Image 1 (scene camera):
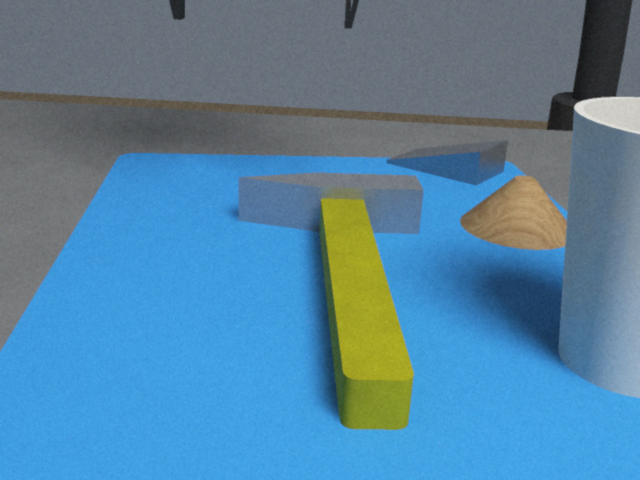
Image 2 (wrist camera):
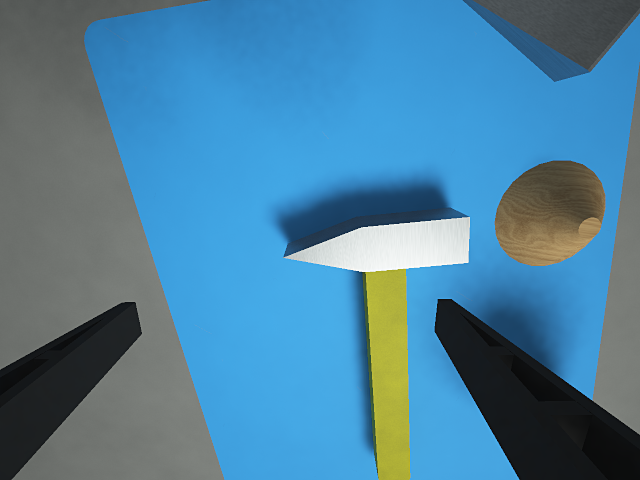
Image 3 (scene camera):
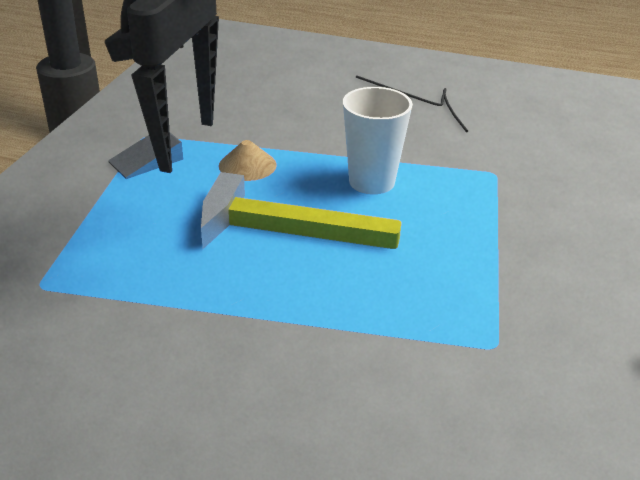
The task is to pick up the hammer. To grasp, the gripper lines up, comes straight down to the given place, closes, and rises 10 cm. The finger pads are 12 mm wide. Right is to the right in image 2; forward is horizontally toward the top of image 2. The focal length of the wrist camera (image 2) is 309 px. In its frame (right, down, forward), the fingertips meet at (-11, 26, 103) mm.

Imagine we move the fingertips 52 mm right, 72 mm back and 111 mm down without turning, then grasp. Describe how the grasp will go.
It swings in the fingers, since they grip too far from its center of mass.
